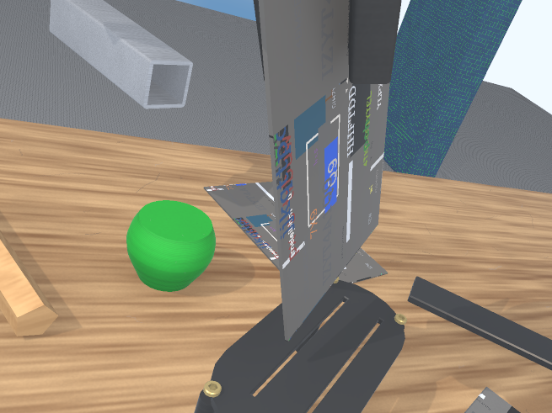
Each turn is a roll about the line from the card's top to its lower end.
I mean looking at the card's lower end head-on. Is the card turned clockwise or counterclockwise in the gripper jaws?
counterclockwise

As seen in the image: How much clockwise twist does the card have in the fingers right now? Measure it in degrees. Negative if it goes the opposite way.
29
